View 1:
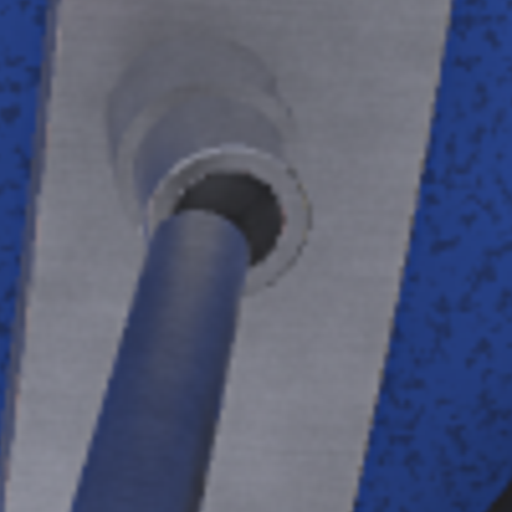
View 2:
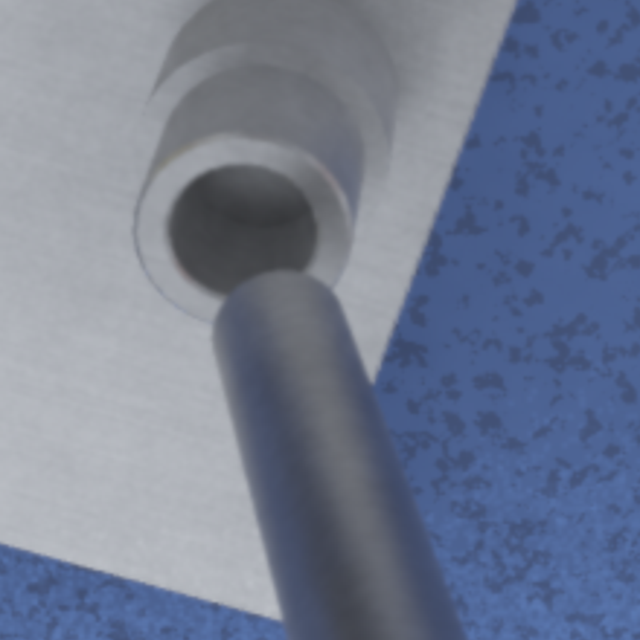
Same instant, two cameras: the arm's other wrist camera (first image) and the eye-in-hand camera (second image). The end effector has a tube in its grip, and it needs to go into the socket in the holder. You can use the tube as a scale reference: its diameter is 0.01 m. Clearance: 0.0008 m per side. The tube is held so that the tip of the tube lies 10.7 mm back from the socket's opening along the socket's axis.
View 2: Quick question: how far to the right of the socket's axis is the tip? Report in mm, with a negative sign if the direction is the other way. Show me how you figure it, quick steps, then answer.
Tip at [279, 331], socket at [242, 234]
Gap along the axis ≈ 10.7 mm
Pushed straight in, it lands at [293, 266]
Its miss has a component of 56.4 px right
Scale that way ≈ 12.85 px/mm
Offset = 56.4 / 12.85 = 4.4 mm
Answer: 4.4
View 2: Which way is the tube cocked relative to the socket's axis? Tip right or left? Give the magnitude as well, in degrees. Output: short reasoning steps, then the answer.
Tip at [279, 331]
30 mm back along its center line: [345, 541]
If it were straight, that would be at [230, 559]
The difference has a component of 108.0 px right
At about 15.88 px/mm, that's 108.0 / 15.88 = 6.8 mm
Its back end leans asin(6.8 / 30) = 13° that way, so its tip points left
Answer: left, 13°
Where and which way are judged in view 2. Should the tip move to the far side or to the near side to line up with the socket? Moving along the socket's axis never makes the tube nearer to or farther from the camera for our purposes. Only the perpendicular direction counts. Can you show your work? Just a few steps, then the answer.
View 2: tip at [279, 331], socket at [242, 234]
View 1: tip at [198, 256], socket at [227, 225]
Let g be the gap along the axis, d the offset away from view 2's camera, and s the offset to the right in view 2
s ≈ 4.4 mm
In view 2 it looks 6.4 mm out along the axis: 0.45 g + 0.89 d - 0.02 s = 6.4
In view 1 it looks 1.9 mm out along the axis: 0.44 g - 0.85 d - 0.28 s = 1.9
Solving: g = 10.7 mm, d = 1.9 mm
Answer: near side
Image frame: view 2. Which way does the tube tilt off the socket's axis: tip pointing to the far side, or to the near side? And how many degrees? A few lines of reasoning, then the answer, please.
Tip at [279, 331]
30 mm back along its center line: [345, 541]
If it were straight, that would be at [230, 559]
The difference has a component of 32.1 px to the near side
At about 13.7 px/mm, that's 32.1 / 13.7 = 2.3 mm
Its back end leans asin(2.3 / 30) = 4° that way, so its tip points to the far side
Answer: far side, 4°
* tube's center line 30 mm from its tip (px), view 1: [154, 435]
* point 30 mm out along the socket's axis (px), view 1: [271, 369]
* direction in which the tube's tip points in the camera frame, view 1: [0.28, -0.40, 0.87]
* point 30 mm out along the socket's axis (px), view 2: [190, 432]
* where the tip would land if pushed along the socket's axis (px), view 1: [185, 209]
